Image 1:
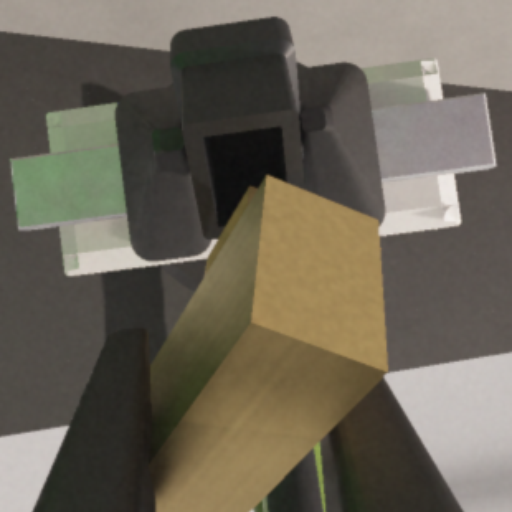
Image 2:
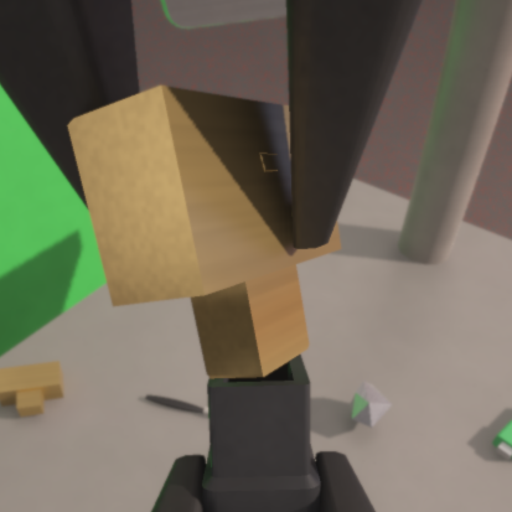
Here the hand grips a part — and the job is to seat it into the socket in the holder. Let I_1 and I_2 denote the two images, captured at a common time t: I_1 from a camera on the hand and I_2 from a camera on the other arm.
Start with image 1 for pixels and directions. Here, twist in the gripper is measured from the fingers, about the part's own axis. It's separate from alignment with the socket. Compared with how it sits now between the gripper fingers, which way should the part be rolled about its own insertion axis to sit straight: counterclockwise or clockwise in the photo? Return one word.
counterclockwise
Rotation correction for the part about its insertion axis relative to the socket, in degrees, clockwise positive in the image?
-30
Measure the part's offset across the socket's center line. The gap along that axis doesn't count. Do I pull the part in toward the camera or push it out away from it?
Pull it in toward the camera, 7.5 mm.
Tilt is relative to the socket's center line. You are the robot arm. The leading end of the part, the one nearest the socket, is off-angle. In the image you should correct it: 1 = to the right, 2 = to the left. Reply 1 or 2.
2
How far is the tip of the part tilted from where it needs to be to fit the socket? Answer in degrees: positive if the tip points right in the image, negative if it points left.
+9°
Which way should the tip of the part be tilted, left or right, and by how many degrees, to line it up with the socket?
Left, 9 degrees
